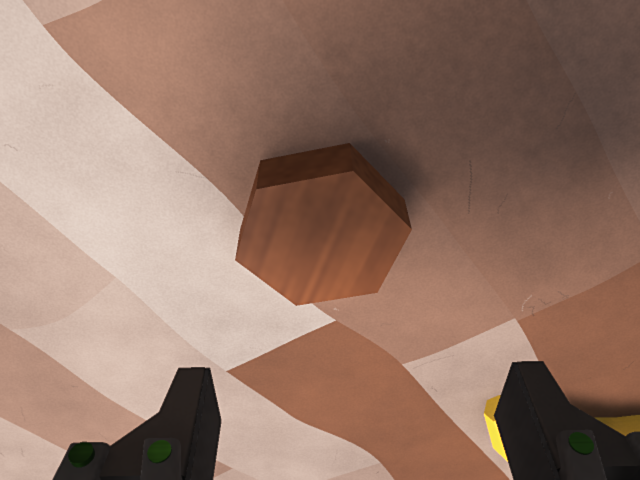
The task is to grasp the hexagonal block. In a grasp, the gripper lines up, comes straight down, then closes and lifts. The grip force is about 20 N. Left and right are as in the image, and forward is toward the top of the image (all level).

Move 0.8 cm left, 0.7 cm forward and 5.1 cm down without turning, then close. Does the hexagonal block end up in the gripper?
Yes.
